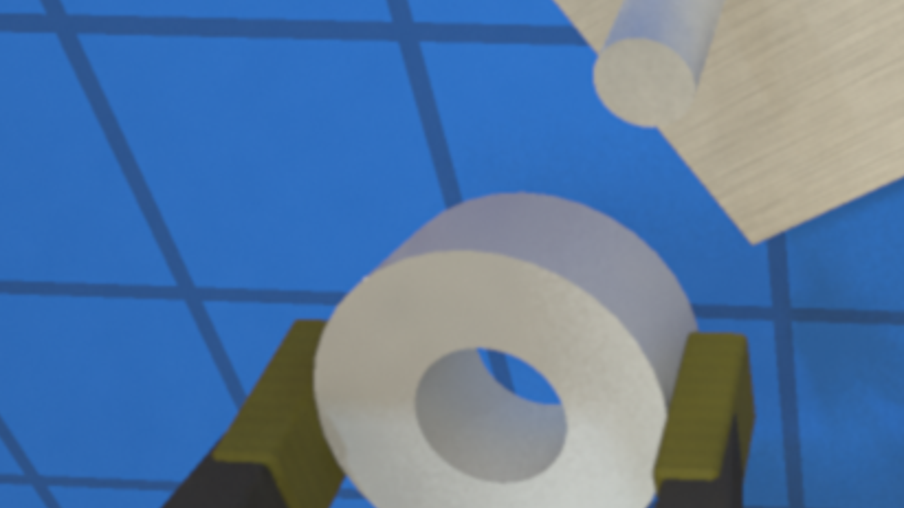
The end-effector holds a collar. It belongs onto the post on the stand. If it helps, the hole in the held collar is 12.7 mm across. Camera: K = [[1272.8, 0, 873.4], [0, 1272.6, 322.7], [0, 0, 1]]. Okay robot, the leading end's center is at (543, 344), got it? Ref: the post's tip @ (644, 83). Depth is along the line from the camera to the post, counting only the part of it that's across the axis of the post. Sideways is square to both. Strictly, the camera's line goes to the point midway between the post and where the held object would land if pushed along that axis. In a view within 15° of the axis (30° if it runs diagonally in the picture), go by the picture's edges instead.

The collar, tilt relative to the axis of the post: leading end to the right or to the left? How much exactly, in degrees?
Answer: Right, 7.7 degrees
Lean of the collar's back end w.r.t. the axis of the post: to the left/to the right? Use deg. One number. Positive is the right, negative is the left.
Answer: -7.7
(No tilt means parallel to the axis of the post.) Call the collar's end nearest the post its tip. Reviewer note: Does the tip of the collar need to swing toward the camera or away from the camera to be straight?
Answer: The tip needs to swing 14.1° toward the camera.
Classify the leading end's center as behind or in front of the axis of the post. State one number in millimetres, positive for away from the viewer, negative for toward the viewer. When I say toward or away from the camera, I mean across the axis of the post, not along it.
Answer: 10.3
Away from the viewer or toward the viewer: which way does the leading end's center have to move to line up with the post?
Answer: Toward
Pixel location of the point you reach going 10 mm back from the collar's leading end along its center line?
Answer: (505, 396)
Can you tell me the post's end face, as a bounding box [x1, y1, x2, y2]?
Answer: [593, 38, 694, 126]
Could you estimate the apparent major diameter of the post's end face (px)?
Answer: 104 px
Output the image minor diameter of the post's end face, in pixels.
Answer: 85 px
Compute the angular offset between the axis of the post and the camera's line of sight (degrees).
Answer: 33.6 degrees
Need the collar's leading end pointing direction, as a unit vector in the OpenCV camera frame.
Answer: [0.08, -0.43, 0.90]
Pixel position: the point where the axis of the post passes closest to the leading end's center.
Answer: (574, 266)
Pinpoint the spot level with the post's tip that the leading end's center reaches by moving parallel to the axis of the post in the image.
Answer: (614, 157)
